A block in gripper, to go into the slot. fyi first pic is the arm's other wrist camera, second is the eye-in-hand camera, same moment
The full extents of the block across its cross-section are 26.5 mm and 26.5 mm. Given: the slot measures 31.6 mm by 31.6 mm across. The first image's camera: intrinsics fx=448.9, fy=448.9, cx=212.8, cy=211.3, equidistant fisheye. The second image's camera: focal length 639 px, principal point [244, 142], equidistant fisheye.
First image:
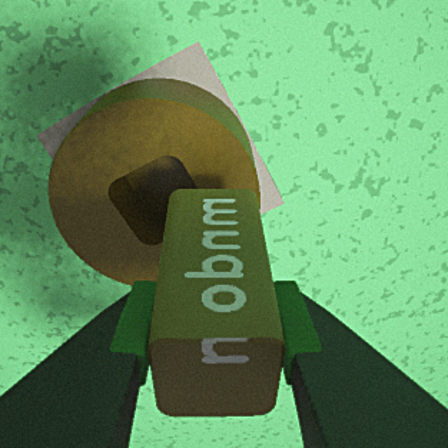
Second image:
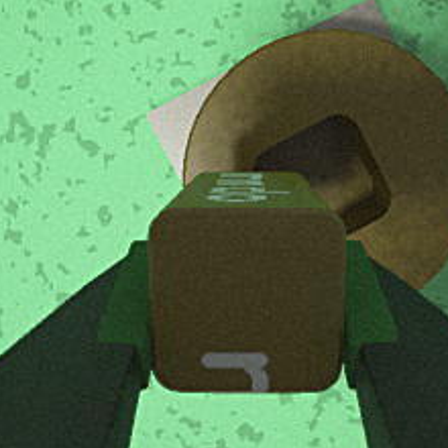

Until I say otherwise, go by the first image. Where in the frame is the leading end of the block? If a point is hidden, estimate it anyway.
[213, 225]

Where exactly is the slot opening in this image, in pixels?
[158, 202]

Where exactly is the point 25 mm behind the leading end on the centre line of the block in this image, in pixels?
[214, 275]

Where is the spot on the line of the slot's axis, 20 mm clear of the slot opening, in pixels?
[152, 230]

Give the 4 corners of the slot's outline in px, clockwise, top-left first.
[101, 187], [174, 149], [215, 218], [145, 250]

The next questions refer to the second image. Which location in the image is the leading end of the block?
[248, 229]

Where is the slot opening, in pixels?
[323, 184]

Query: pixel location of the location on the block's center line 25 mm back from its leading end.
[248, 251]

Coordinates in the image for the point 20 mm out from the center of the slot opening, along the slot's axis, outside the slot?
[333, 195]

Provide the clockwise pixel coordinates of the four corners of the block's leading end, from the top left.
[193, 174], [304, 174], [303, 282], [194, 282]

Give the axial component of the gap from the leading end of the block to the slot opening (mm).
27.7

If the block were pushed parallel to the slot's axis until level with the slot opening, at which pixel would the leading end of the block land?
[248, 209]

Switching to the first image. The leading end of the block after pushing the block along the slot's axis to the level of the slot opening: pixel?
[213, 186]

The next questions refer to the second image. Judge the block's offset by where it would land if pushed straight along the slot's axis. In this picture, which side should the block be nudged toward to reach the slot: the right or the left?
It should be nudged toward the right.

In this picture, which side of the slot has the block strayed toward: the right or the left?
It has strayed toward the left.

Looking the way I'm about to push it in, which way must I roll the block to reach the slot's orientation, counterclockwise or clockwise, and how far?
Counterclockwise, 28°.

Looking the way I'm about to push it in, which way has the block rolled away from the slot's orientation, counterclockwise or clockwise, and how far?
Clockwise, 28°.

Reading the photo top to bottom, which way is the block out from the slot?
Toward the bottom

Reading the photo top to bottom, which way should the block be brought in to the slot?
Toward the top

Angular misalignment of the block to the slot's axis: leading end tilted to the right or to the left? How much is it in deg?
1° right

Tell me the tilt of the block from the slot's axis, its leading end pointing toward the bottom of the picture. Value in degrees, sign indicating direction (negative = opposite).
1

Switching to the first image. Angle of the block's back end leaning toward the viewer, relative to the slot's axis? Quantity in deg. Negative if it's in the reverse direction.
-1
